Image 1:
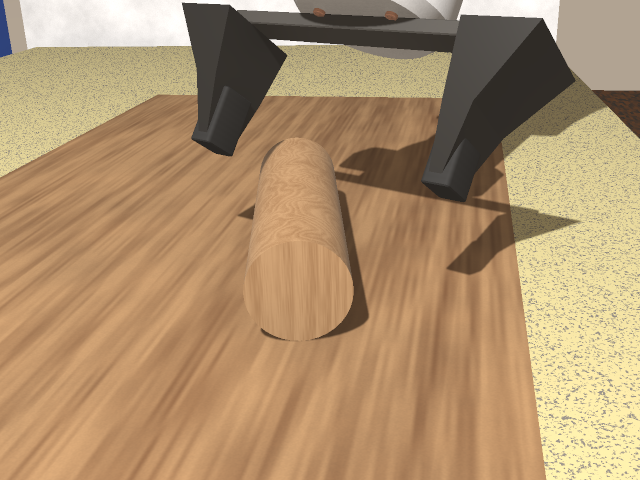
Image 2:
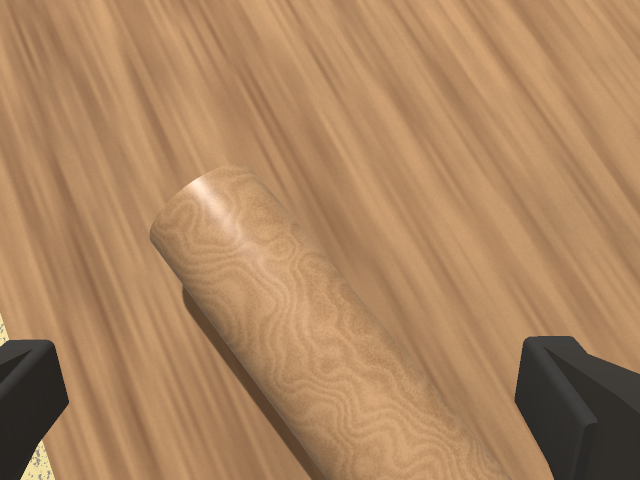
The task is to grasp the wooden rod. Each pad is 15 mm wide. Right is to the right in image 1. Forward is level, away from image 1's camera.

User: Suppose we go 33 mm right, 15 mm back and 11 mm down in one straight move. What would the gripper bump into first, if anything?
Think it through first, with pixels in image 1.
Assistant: Path of the gripper's tip: (315, 167) to (404, 205)
Height above the table: 46 mm to 34 mm
After 22 mm, a finger hits the wooden rod at (275, 174).
Answer: The wooden rod
